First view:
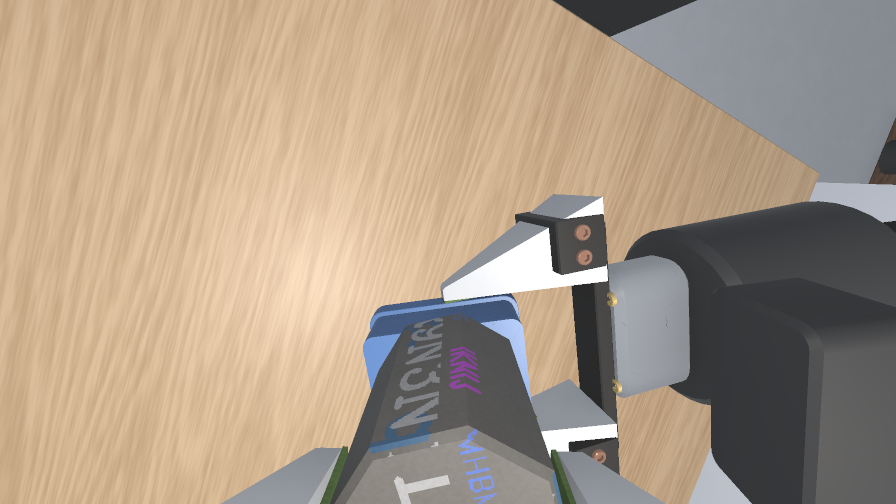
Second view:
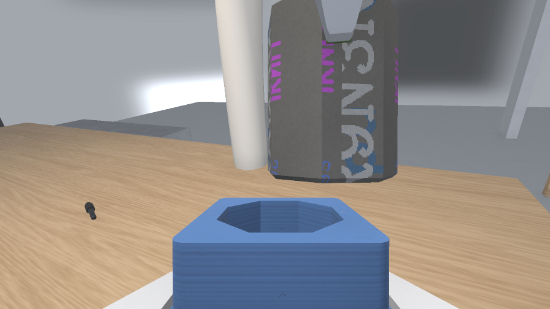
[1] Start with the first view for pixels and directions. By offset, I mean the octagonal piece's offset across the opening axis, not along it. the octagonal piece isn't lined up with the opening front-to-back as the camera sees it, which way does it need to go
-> back, away from the camera

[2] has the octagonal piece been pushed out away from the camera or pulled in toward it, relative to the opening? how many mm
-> pulled in toward the camera, 14.7 mm
